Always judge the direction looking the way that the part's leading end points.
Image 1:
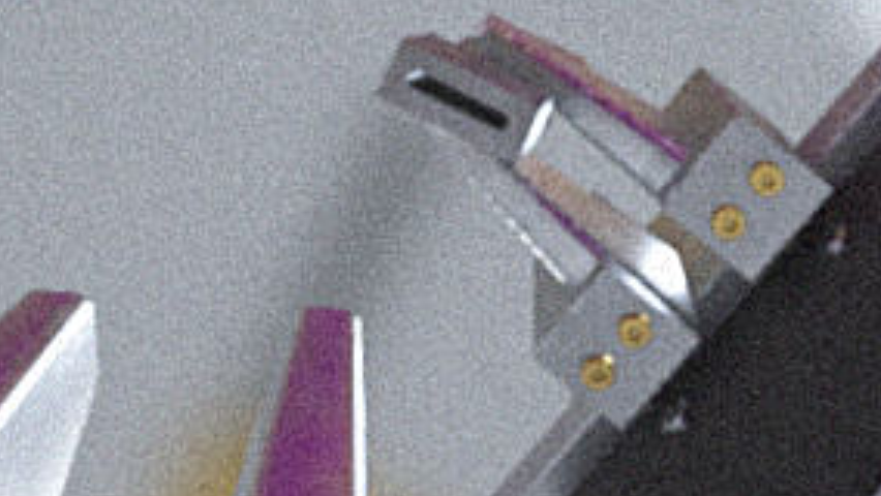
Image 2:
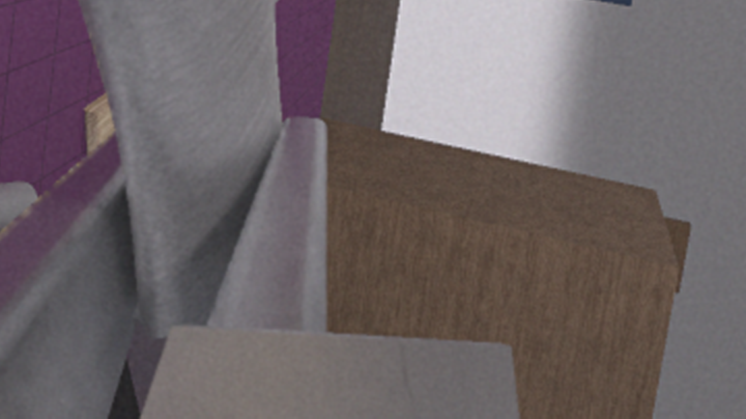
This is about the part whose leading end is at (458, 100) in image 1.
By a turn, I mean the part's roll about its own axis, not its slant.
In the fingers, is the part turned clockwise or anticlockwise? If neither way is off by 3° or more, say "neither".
Clockwise
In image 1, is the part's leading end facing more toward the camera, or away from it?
Toward
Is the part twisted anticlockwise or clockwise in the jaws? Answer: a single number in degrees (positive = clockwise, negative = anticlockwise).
14
